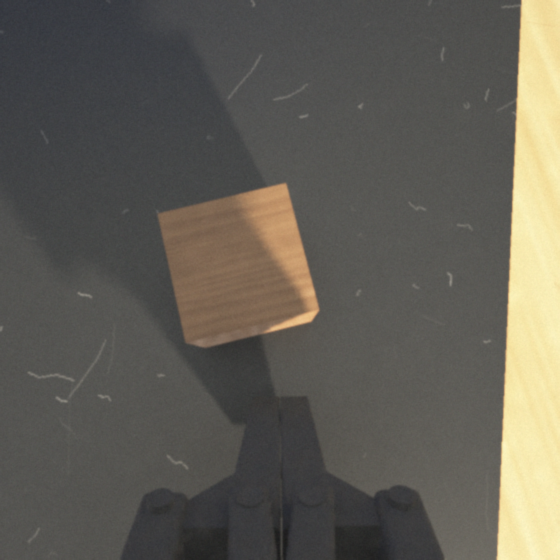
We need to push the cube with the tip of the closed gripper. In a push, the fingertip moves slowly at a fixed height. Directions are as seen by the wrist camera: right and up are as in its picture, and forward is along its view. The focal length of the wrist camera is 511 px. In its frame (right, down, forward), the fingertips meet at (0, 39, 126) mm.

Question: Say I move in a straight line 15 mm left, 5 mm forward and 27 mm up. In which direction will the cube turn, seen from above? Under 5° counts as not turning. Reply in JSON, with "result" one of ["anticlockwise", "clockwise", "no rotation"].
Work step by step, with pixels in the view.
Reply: The push goes from (280, 436) to (219, 324).
In the view, it goes mostly up.
The center of mass is at (241, 272).
The push's line passes left of the center of mass.
Pushing up, left of the center of mass, turns it clockwise.
Answer: {"result": "clockwise"}

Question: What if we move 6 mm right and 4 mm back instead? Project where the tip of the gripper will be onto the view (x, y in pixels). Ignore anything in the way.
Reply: (304, 442)
